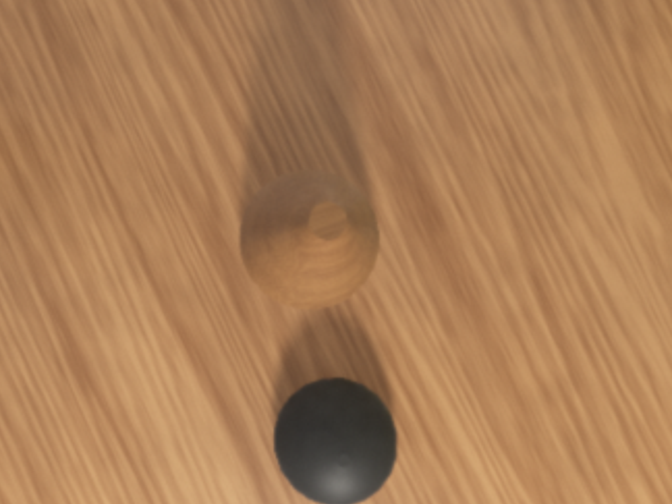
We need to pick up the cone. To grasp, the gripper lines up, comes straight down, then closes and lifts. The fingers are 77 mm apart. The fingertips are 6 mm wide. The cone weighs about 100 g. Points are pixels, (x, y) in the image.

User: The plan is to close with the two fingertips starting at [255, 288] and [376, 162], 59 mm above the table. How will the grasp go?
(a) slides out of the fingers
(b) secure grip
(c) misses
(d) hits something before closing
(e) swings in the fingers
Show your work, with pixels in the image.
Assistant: Way in: clear.
The fingers overlap it by 29 mm from their tips.
Width at the pads: 34 mm
Once gripped, the pads press on it about 20° from head-on.
Weight: about 100 g
Center of mass: [313, 235], 2 mm horizontally from the middle of where it's gripped
The pads can hold that.
Answer: b
